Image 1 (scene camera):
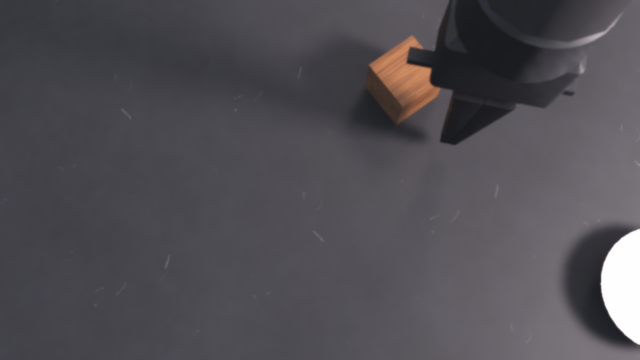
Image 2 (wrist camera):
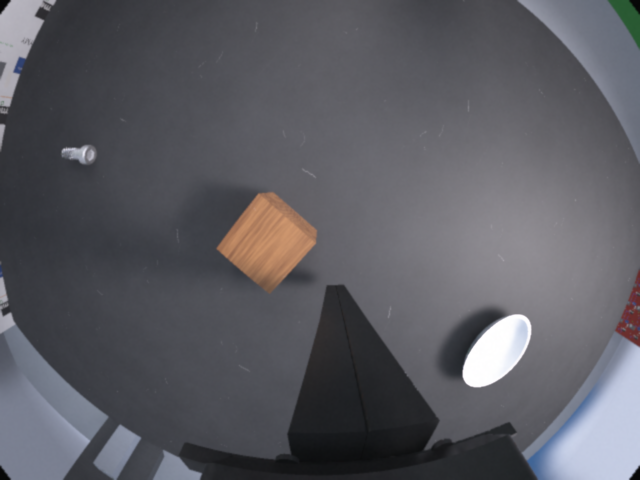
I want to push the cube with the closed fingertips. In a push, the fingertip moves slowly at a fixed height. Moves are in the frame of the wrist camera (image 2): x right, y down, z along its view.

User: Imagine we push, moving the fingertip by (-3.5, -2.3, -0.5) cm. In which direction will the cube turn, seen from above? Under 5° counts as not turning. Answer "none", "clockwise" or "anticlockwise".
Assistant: clockwise
